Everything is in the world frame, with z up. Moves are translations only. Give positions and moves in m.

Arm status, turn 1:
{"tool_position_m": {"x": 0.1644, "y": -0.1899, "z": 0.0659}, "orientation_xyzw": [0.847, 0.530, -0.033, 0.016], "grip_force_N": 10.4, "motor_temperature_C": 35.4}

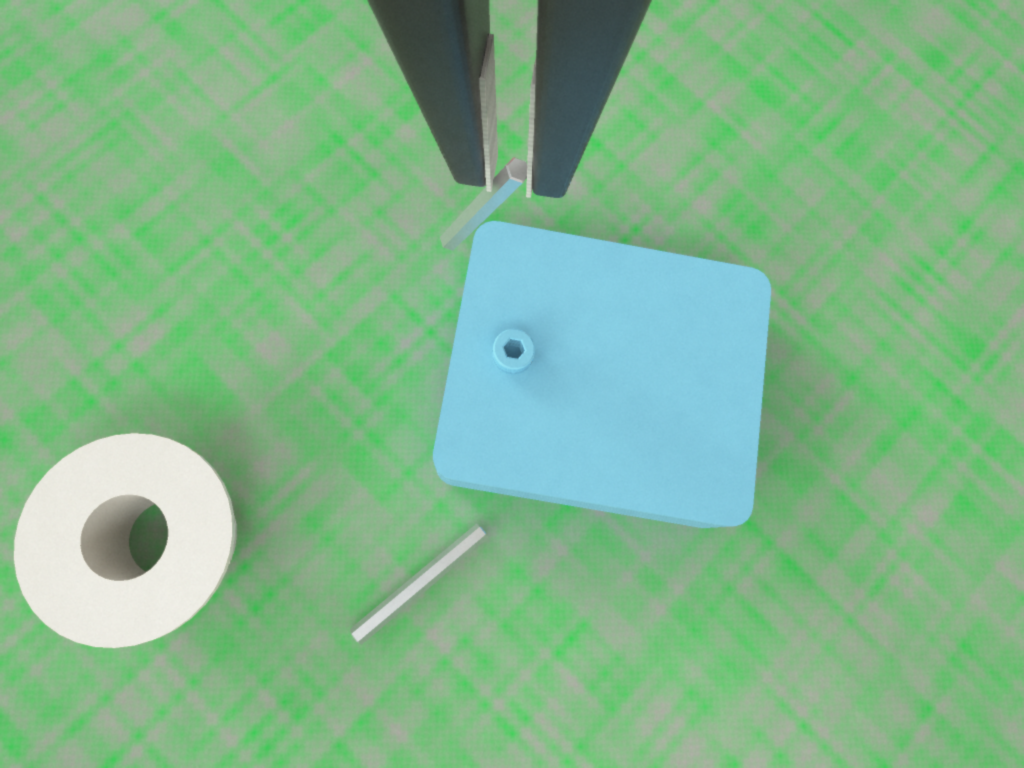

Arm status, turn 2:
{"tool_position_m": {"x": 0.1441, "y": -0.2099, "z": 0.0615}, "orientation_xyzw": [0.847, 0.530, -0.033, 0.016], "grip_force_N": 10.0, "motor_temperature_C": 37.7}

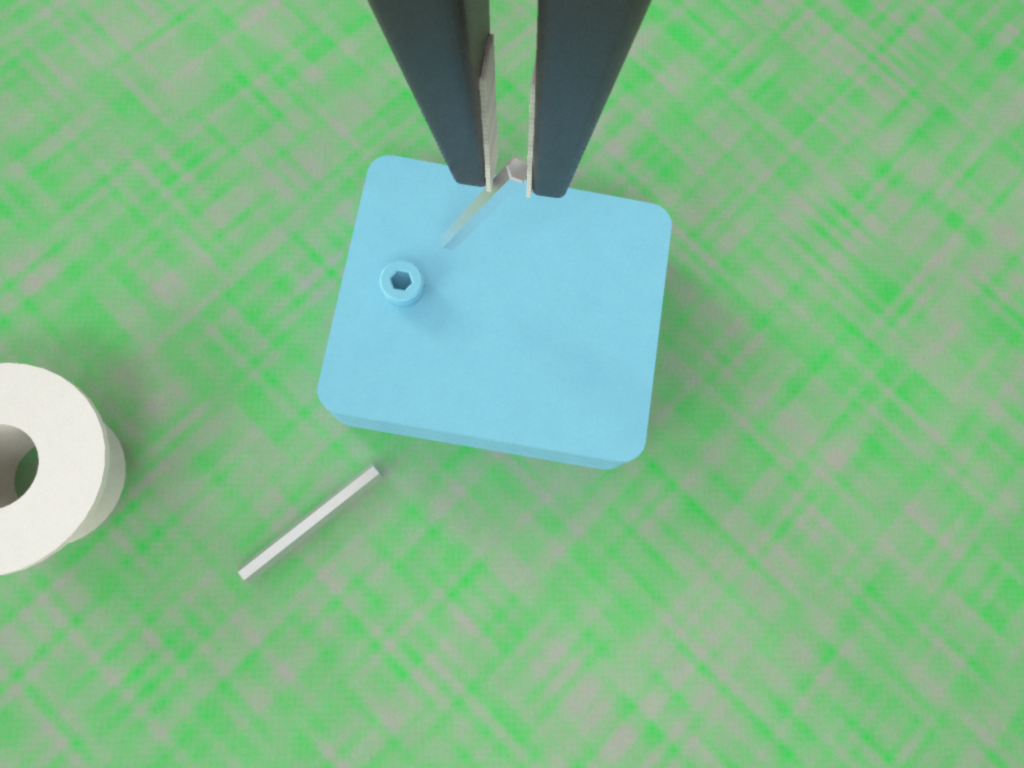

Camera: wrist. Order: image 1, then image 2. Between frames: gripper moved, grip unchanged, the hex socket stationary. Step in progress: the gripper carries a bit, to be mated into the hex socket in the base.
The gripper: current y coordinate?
-0.2099 m
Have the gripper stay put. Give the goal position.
{"x": 0.1441, "y": -0.2099, "z": 0.0615}
